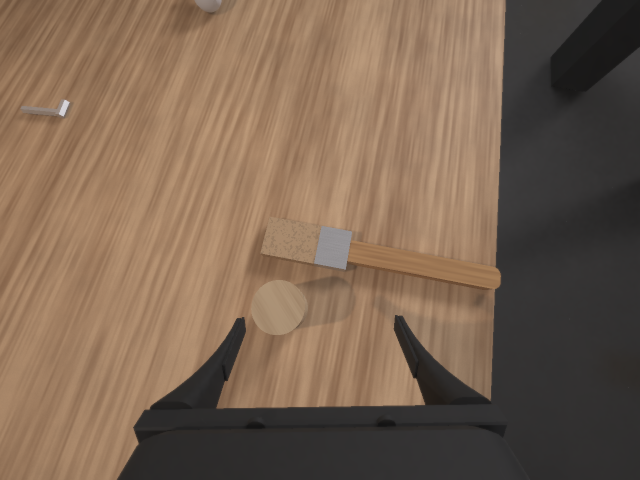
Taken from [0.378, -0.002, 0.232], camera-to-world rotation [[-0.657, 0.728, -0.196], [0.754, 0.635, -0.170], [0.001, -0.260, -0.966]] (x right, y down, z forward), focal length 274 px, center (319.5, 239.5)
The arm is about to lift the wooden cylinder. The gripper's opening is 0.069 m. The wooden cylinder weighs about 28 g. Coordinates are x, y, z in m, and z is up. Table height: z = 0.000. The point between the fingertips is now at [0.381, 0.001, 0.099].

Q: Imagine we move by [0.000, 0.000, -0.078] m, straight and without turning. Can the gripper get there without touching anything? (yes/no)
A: no
